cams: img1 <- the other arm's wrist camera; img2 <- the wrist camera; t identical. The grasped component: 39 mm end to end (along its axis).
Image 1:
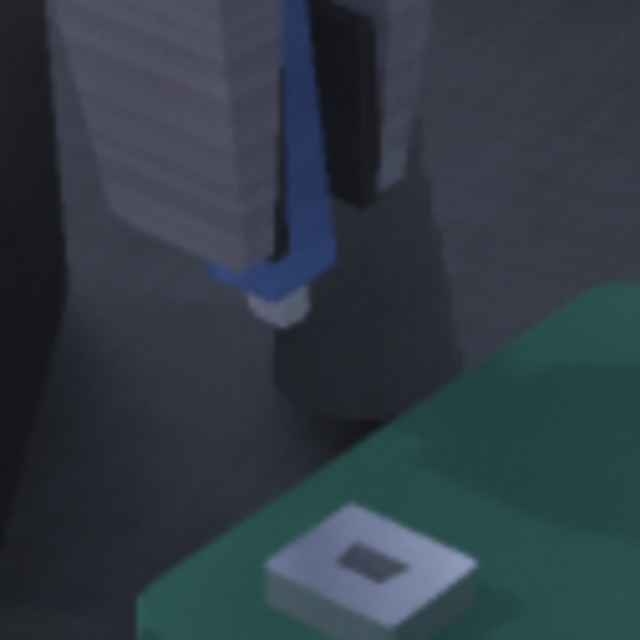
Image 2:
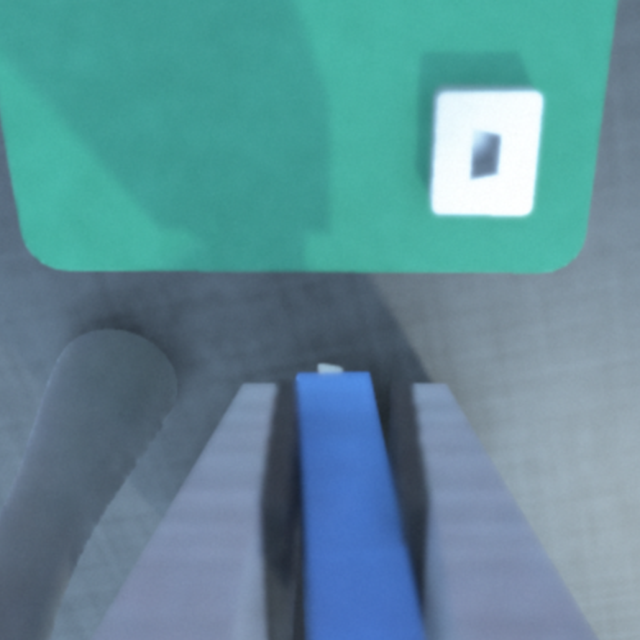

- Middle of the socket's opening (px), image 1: (370, 563)
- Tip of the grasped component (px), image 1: (278, 316)
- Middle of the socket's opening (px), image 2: (485, 155)
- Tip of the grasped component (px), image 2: (328, 378)
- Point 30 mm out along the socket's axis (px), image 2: (550, 279)
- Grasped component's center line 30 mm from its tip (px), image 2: (355, 592)
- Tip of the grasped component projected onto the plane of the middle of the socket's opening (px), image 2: (330, 353)
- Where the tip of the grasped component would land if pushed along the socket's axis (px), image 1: (280, 368)

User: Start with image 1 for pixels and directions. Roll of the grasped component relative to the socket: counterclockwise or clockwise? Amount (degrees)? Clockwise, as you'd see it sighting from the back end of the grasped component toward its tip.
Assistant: Clockwise, 2°

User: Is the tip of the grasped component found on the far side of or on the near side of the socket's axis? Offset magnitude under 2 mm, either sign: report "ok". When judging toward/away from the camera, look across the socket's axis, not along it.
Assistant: Far side

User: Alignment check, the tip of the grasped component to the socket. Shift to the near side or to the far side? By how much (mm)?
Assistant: Near side, 29.1 mm

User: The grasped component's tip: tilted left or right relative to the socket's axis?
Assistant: Right

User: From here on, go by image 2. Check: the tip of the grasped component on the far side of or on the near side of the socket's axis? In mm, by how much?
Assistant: Far side, 21.9 mm
